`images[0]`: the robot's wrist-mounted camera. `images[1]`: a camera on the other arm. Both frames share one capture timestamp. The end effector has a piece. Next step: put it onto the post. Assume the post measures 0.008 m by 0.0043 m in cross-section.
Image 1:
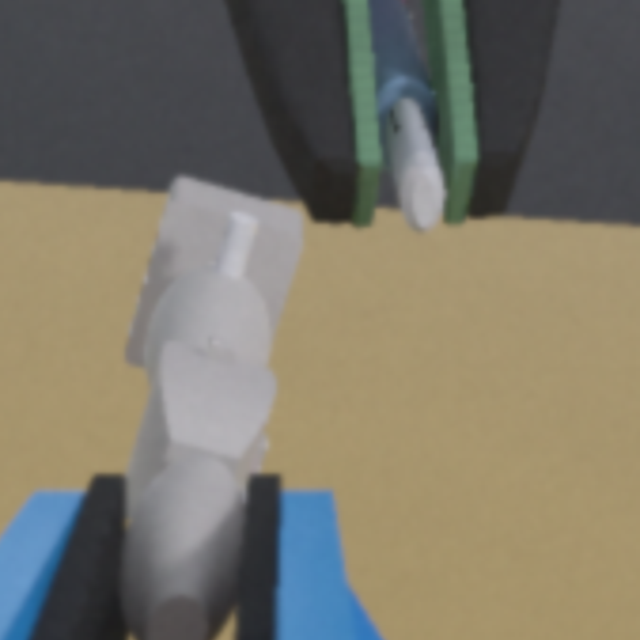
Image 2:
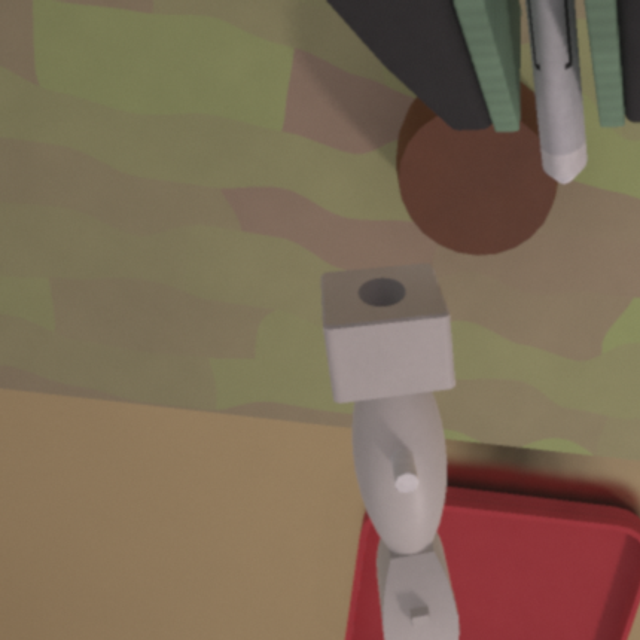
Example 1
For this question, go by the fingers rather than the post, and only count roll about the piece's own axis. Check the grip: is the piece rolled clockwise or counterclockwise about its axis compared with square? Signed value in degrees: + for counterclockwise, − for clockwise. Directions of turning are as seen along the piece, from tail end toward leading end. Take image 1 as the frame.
-17
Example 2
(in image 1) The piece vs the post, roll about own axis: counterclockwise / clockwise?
clockwise
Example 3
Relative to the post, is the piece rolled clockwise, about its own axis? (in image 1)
yes
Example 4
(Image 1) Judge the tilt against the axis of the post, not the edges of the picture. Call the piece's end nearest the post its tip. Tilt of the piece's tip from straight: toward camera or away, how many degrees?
Away, 9°
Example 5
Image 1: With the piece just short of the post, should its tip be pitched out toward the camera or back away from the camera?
Out toward the camera
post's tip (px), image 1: (423, 201)
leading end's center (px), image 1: (215, 272)
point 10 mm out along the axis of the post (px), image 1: (435, 245)
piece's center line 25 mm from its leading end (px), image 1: (205, 362)
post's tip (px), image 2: (565, 171)
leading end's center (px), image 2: (382, 291)
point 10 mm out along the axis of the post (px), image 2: (574, 260)
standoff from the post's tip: 13.2 mm
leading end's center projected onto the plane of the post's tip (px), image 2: (355, 178)
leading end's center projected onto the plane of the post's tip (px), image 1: (212, 213)
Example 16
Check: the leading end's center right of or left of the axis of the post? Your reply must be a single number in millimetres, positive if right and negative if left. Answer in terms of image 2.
-20.5
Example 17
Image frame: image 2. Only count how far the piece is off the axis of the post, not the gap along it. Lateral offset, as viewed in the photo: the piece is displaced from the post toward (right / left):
Left
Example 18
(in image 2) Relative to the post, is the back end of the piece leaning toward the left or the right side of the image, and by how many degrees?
Toward the left side, 5 degrees
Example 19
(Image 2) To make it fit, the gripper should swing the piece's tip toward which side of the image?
Left
